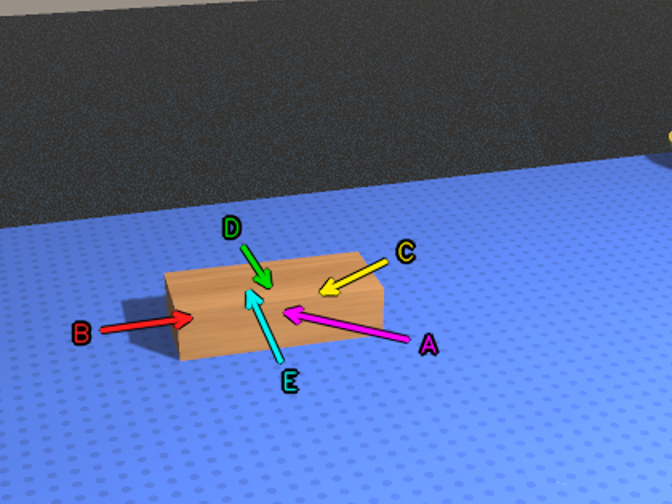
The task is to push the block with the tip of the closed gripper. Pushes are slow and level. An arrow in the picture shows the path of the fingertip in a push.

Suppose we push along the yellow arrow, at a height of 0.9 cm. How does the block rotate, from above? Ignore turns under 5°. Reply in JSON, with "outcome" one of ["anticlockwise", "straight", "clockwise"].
{"outcome": "clockwise"}
